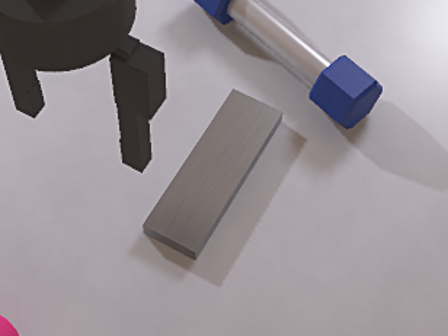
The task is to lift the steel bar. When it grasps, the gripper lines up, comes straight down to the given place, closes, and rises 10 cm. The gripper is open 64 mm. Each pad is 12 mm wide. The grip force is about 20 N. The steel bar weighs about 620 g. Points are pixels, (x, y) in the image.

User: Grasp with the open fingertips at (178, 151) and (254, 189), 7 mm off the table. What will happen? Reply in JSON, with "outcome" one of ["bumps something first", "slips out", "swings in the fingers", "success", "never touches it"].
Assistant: {"outcome": "success"}
